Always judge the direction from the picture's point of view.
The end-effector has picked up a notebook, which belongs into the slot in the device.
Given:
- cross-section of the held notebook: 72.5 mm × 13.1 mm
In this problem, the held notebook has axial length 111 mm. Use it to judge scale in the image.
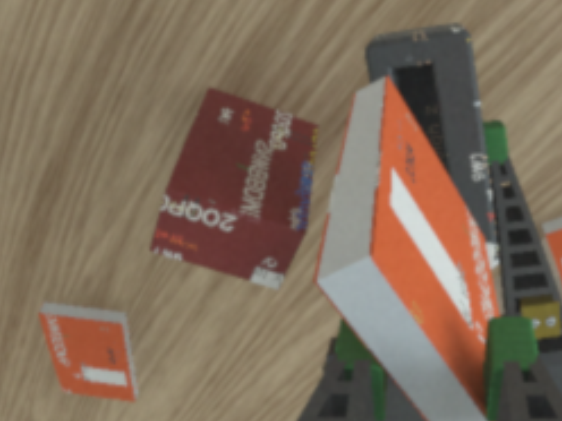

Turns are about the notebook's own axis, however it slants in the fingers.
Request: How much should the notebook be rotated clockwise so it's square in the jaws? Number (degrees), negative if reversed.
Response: 29

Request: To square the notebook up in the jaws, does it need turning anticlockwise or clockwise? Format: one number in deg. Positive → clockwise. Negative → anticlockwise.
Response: 29
